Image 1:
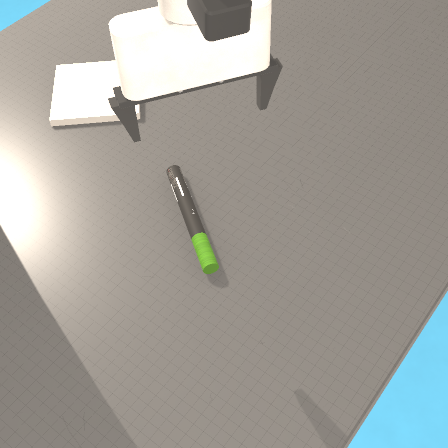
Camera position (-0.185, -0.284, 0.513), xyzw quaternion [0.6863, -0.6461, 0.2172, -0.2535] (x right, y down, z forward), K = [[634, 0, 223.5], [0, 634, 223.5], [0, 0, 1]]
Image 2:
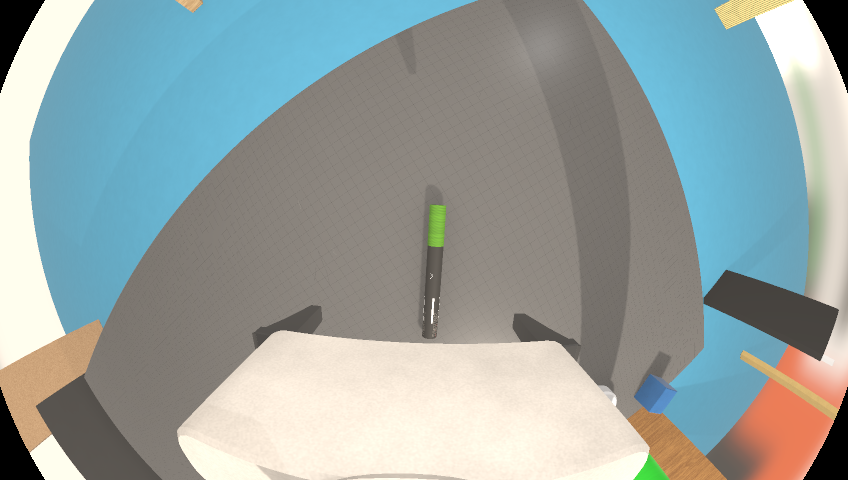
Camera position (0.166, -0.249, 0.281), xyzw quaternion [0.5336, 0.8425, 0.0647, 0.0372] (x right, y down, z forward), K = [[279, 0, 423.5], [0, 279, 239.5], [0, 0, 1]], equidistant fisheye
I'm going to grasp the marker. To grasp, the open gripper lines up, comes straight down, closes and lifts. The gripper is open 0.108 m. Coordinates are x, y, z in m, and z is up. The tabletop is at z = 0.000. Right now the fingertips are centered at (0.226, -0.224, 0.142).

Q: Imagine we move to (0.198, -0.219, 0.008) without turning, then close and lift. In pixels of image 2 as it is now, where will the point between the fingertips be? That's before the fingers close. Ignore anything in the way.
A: (435, 240)

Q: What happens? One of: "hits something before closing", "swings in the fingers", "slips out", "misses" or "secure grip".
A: secure grip

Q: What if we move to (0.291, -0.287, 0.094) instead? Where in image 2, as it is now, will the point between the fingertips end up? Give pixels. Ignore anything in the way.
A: (309, 326)

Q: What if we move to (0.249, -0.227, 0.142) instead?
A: (394, 350)
